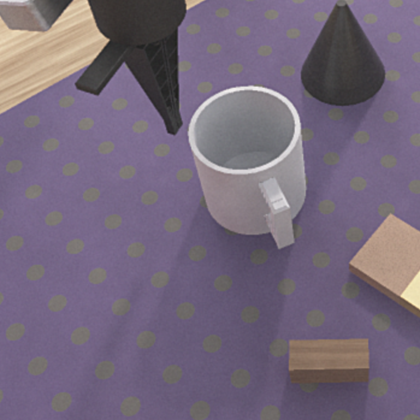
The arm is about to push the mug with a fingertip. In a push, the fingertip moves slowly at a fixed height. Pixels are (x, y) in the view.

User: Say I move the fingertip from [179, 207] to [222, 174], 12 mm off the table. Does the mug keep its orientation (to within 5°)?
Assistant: No.
